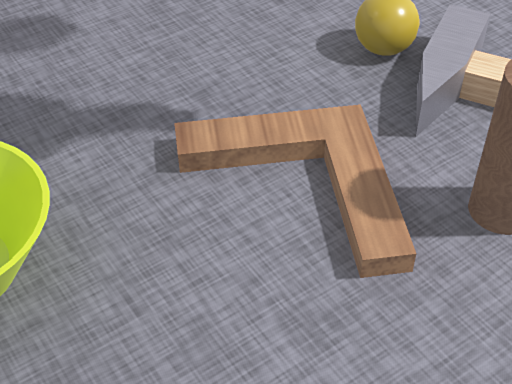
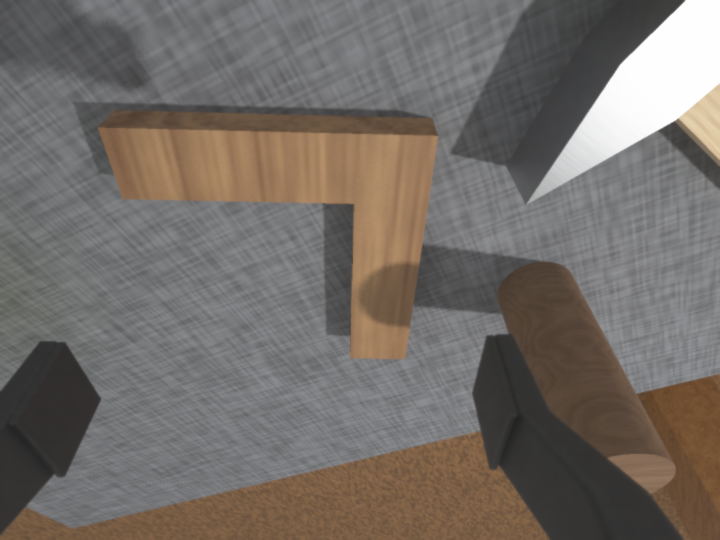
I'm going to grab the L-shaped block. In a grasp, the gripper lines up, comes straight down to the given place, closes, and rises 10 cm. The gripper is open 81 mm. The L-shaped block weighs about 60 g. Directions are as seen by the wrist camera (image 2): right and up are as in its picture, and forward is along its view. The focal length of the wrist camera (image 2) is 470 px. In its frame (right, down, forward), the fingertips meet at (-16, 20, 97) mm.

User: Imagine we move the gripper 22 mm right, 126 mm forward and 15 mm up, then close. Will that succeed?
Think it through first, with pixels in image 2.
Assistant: Open fingertips: (286, 283) and (456, 280)
Their height above the table: 9 mm
Way in: clear.
The fingers overlap it by 6 mm from their tips.
Width at the pads: 30 mm
Once gripped, the pads press on it head-on.
Weight: about 60 g
Center of mass: (329, 220), 43 mm horizontally from the middle of where it's gripped
The pads can hold that.
Answer: Yes.
